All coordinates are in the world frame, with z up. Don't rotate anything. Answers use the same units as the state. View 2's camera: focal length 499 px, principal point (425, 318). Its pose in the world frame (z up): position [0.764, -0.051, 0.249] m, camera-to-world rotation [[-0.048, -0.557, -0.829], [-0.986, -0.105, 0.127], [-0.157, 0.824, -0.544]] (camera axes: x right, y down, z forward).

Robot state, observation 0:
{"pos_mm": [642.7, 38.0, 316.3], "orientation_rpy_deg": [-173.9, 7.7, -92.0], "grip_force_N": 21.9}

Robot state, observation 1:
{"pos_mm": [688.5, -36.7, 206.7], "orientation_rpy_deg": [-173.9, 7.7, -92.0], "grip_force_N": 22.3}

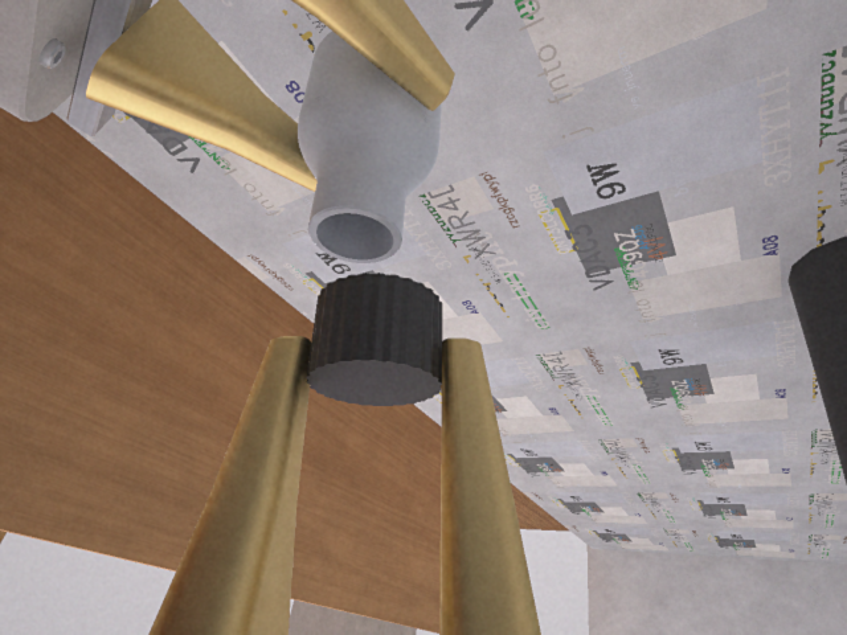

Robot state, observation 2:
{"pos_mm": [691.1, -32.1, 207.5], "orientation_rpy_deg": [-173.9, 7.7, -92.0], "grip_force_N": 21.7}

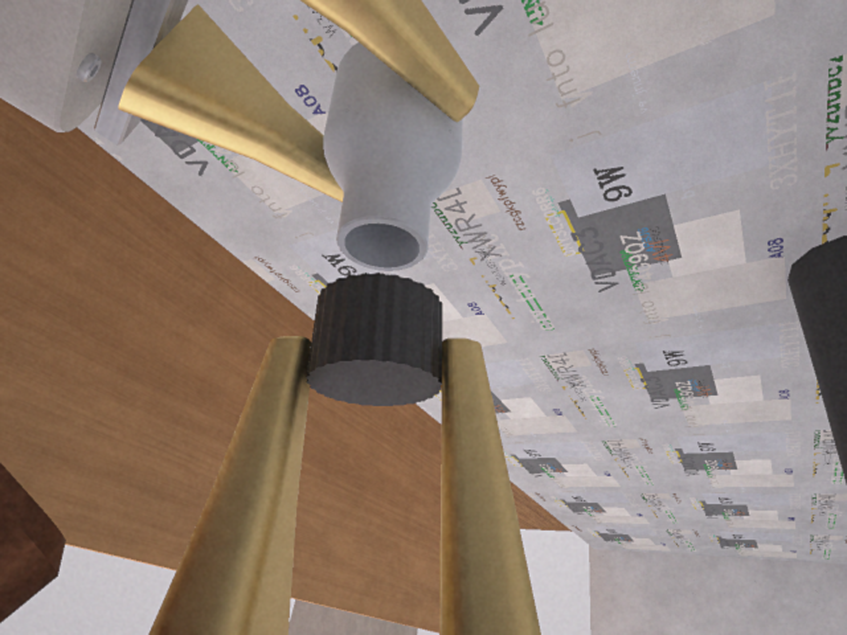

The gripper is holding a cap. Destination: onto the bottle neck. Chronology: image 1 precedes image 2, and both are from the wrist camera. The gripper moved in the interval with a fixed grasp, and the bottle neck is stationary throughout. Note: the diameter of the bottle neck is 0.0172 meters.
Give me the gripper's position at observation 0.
[642.7, 38.0, 316.3]

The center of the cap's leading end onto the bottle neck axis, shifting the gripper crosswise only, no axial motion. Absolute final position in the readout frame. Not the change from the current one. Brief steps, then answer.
Now at [691.1, -32.1, 207.5]
Move by [2.2, 0.4, 0.3]
x: 691.1 + 2.2 = 693.3
y: -32.1 + 0.4 = -31.7
z: 207.5 + 0.3 = 207.8
So: [693.3, -31.7, 207.8]
